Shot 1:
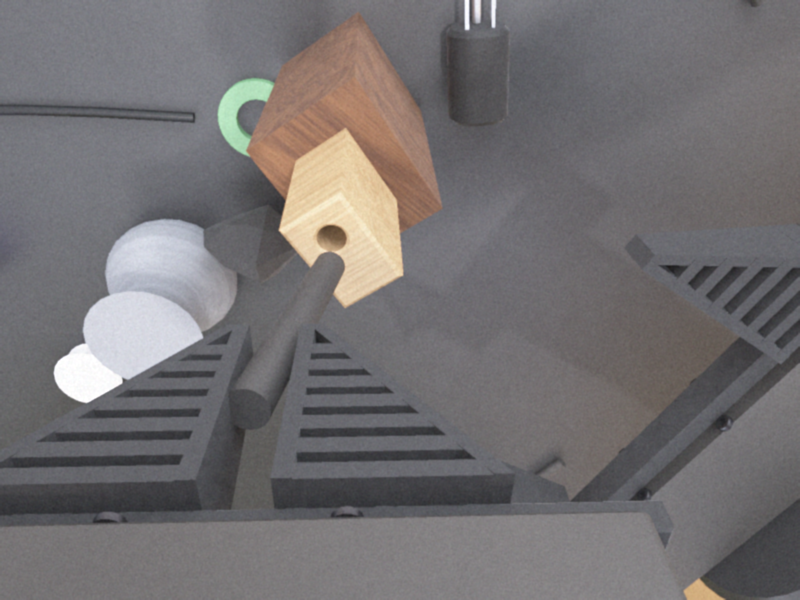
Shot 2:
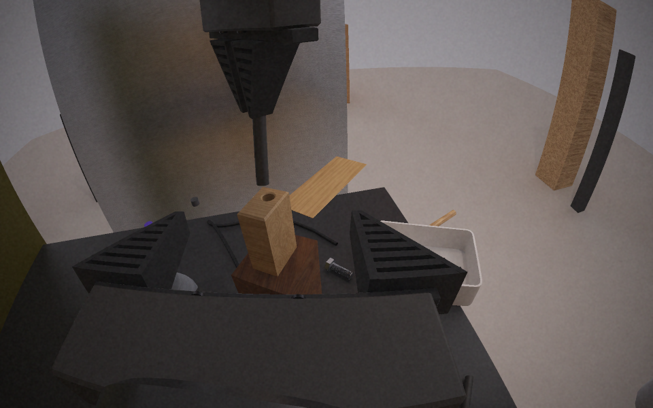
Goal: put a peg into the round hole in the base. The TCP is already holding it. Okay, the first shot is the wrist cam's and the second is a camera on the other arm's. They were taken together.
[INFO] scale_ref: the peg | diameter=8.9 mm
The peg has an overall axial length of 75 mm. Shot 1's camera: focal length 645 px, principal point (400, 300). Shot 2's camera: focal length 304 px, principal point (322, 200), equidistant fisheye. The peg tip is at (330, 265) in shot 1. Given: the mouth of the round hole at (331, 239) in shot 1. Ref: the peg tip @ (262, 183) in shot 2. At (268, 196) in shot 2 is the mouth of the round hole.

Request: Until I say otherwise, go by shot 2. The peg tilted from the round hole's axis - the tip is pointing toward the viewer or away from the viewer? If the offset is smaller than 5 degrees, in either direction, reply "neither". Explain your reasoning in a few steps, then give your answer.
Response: Tip at (262, 183)
30 mm back along its center line: (260, 141)
If it were straight, that would be at (255, 144)
The difference has a component of 3.8 px away from the viewer
At about 0.63 px/mm, that's 3.8 / 0.63 = 6.0 mm
Its rear end leans asin(6.0 / 30) = 12° that way, so its tip points toward the viewer
Answer: Toward
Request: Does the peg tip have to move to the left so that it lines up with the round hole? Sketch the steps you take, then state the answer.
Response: Tip at (262, 183), round hole at (268, 196)
Gap along the axis ≈ 11.8 mm
Pushed straight in, it lands at (265, 197)
Its miss has a component of 2.8 px to the left
Scale that way ≈ 1.4 px/mm
Offset = 2.8 / 1.4 = 2.0 mm
Answer: No
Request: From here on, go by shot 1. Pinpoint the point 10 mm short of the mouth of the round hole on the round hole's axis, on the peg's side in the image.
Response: (329, 256)
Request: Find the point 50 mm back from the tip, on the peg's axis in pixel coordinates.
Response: (283, 346)
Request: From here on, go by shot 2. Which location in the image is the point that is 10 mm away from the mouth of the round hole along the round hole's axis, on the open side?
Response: (266, 184)
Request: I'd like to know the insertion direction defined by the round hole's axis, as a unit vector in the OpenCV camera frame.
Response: [0.05, 0.80, 0.59]
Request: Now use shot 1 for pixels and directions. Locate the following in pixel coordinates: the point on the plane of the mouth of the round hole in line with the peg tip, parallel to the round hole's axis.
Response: (331, 246)
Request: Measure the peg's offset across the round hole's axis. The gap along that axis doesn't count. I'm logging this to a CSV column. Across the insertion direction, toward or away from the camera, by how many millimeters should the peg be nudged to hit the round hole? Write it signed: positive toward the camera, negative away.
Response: 2.1
